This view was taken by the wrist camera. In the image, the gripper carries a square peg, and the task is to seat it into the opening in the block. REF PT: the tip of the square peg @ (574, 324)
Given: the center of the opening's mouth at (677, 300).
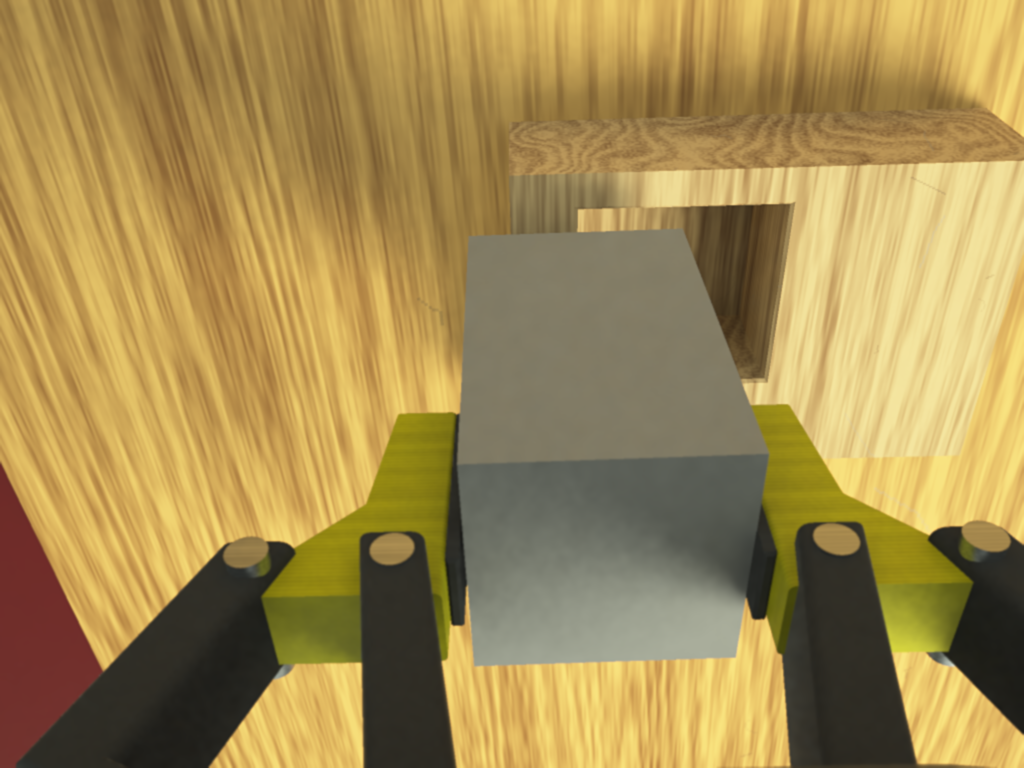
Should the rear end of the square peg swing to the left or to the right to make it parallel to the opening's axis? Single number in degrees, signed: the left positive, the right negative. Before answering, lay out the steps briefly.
Tip at (574, 324)
50 mm back along its center line: (606, 551)
If it were straight, that would be at (598, 551)
The difference has a component of 7.2 px to the right
At about 8.77 px/mm, that's 7.2 / 8.77 = 0.8 mm
Its rear end leans asin(0.8 / 50) = 1° that way, so its tip points to the left
Answer: 1

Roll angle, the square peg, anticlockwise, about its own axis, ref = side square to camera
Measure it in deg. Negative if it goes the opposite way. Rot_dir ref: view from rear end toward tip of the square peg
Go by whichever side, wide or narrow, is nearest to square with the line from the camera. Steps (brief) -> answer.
Across its tip, its midline runs from (474, 327) to (675, 320)
Square to the camera, that would run from (475, 338) to (675, 309)
So it's rolled about 7° clockwise
Answer: -7

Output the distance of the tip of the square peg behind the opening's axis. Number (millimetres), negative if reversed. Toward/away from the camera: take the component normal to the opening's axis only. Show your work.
Tip at (574, 324), opening at (677, 300)
Gap along the axis ≈ 8.9 mm
Pushed straight in, it lands at (571, 296)
Its miss has a component of 25.6 px toward the viewer
Scale that way ≈ 5.21 px/mm
Offset = 25.6 / 5.21 = 4.9 mm
Answer: -4.9

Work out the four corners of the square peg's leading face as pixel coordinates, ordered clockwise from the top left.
(468, 236), (682, 228), (668, 401), (479, 408)

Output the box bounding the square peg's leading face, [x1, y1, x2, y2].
[468, 228, 682, 408]

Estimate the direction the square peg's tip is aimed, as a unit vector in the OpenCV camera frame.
[-0.02, -0.57, 0.82]

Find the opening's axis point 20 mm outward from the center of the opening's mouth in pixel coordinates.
(696, 367)

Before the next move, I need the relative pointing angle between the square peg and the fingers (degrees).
1°

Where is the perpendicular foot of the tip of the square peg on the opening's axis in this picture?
(685, 328)
